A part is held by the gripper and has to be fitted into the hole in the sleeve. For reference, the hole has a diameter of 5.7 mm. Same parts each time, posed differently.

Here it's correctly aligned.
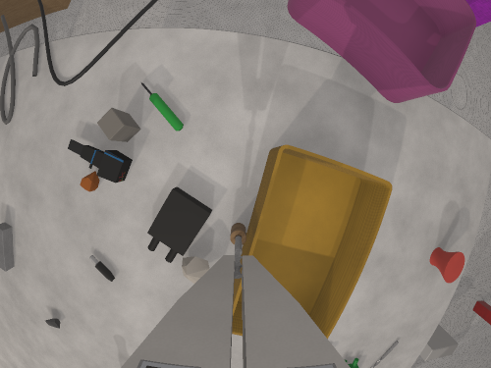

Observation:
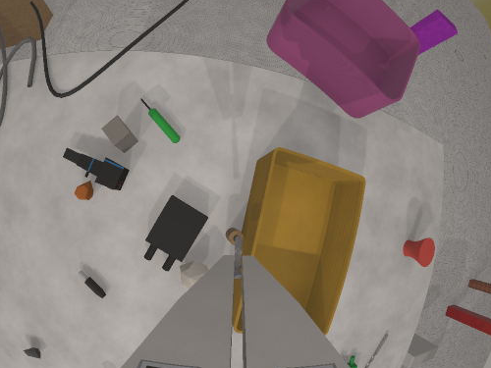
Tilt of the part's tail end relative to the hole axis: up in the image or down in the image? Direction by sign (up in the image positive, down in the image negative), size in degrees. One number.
-11

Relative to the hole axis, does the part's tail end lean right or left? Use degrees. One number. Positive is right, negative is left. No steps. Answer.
-10
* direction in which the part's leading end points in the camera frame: [0.02, -0.25, 0.97]

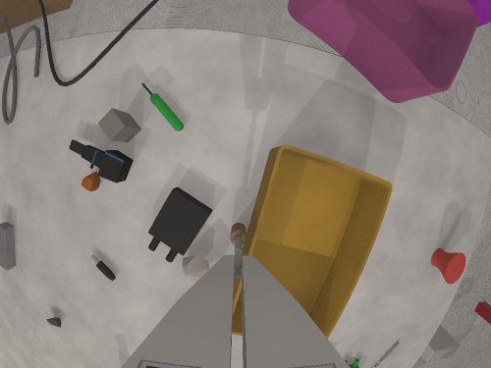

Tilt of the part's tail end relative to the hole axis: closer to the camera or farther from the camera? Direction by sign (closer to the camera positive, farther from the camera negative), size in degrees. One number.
0

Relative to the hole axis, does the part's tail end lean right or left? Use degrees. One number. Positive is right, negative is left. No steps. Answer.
1
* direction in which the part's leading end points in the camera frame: [0.02, -0.25, 0.97]

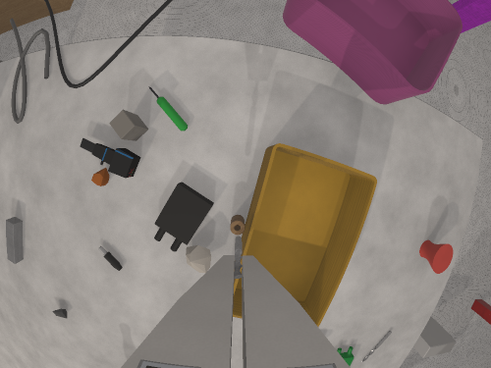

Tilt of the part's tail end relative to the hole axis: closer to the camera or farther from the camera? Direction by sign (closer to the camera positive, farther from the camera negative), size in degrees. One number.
0

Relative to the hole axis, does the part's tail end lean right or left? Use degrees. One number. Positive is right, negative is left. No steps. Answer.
0
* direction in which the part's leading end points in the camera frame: [0.02, -0.25, 0.97]

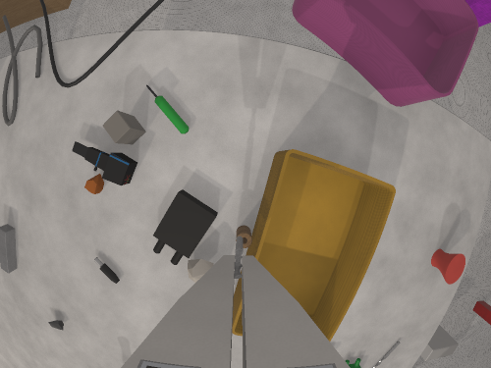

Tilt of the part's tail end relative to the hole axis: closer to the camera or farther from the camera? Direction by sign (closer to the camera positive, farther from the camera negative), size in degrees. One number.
0

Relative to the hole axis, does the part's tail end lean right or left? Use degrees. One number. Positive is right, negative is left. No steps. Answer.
-1
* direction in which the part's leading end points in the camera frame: [0.03, -0.25, 0.97]

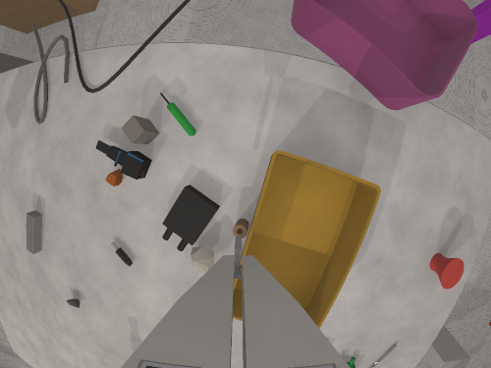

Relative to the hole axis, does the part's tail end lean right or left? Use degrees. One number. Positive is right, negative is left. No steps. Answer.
6
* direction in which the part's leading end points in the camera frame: [0.02, -0.25, 0.97]

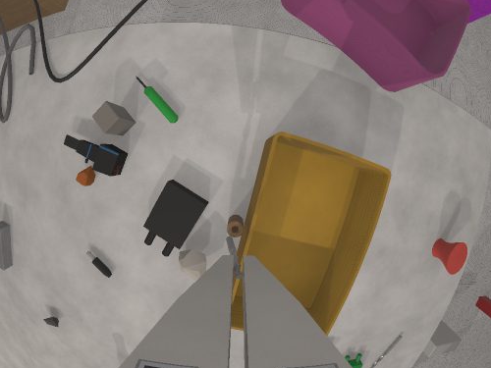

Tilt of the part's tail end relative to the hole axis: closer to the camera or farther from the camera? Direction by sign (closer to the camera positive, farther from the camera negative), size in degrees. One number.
1

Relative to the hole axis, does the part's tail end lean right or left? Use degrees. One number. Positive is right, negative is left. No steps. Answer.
7
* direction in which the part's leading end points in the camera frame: [-0.11, -0.24, 0.96]
